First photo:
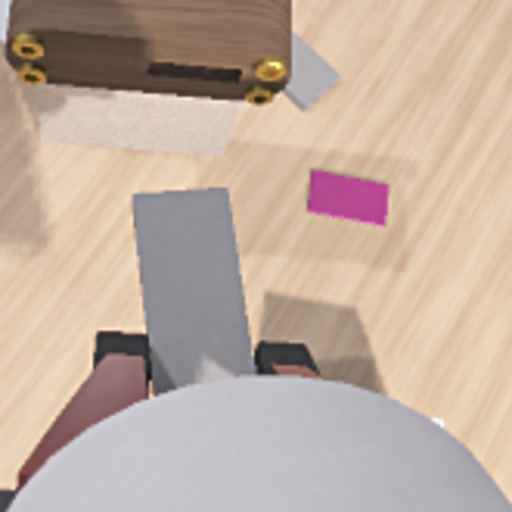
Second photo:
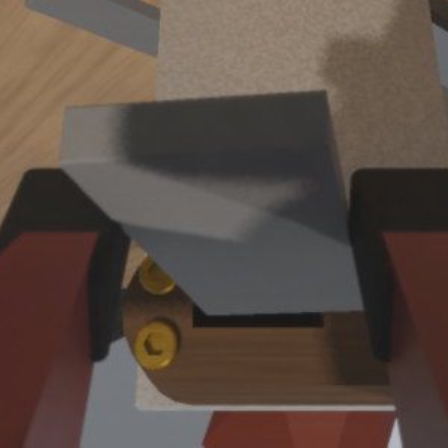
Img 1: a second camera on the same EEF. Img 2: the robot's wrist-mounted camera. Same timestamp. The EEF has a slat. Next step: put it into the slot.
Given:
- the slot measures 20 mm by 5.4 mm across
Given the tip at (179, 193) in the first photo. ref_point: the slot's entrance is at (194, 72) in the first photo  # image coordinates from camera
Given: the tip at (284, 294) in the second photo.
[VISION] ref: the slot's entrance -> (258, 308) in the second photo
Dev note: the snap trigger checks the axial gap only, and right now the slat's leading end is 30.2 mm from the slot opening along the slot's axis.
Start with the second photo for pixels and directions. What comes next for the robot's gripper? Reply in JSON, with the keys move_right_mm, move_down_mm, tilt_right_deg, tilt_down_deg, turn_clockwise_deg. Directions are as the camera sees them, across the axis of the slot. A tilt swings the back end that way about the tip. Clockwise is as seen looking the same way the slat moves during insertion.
{"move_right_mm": -2.6, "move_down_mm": -4.0, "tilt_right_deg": 9, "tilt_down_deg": 0, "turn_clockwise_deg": 0}
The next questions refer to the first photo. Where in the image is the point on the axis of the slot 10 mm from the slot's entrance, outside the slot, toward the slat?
(193, 114)
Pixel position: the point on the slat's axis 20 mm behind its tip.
(192, 291)
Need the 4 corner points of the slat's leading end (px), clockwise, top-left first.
(132, 192), (227, 186), (224, 195), (131, 201)
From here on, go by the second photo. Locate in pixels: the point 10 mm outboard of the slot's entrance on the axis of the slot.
(259, 294)
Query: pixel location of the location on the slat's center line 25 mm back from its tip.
(254, 240)
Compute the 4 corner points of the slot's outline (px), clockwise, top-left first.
(193, 289), (322, 289), (324, 328), (192, 327)
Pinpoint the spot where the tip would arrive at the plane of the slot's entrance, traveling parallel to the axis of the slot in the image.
(276, 337)
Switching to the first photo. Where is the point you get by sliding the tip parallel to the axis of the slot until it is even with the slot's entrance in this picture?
(184, 60)
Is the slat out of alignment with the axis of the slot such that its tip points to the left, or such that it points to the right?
left
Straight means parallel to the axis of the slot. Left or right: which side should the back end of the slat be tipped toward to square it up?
Left
